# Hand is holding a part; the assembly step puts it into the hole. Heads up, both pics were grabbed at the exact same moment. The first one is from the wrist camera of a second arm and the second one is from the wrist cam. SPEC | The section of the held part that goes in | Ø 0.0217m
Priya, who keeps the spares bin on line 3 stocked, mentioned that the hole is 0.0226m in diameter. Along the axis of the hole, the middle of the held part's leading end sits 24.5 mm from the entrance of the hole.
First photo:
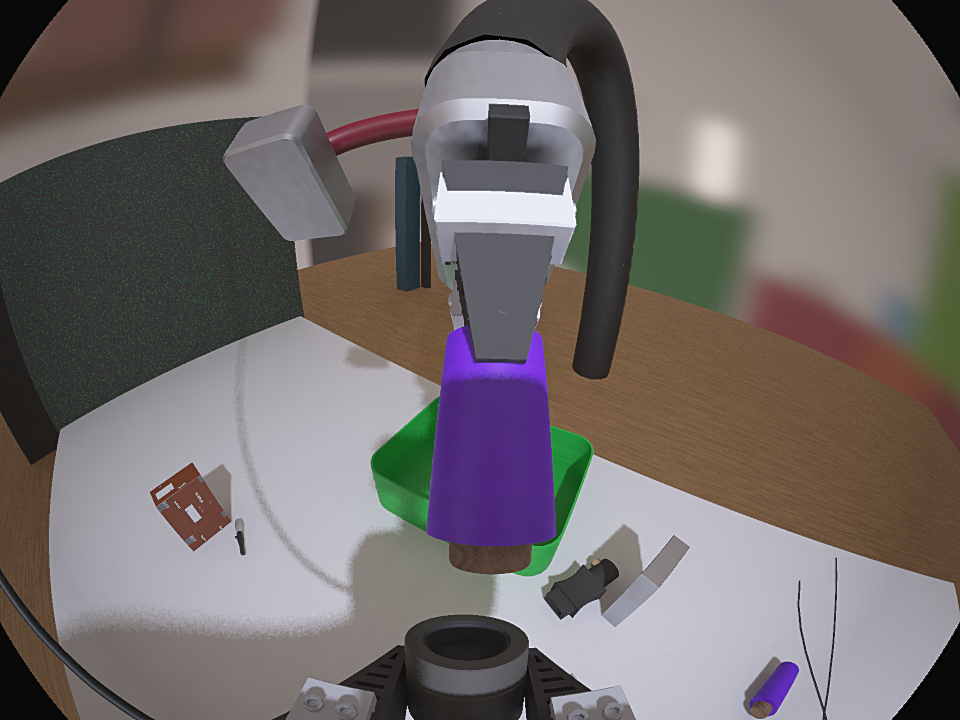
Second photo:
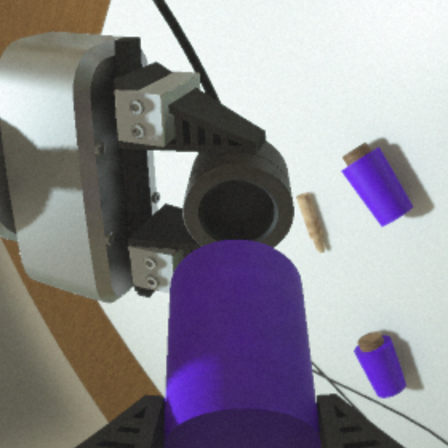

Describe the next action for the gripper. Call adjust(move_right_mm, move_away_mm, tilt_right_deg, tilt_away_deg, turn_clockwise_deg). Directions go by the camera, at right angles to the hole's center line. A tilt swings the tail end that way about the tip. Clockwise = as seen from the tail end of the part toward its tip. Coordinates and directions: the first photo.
adjust(-5.7, 0.3, 0, -2, 0)
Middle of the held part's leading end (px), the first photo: (490, 563)
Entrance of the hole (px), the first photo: (466, 638)
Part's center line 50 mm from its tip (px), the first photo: (494, 382)
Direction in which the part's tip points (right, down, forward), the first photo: [-0.03, 0.95, -0.32]
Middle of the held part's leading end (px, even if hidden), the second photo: (235, 273)
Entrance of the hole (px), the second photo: (238, 214)
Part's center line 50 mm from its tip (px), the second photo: (240, 407)
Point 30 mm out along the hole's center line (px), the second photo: (235, 268)
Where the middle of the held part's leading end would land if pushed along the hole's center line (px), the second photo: (237, 229)
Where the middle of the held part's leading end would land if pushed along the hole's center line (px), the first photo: (487, 639)
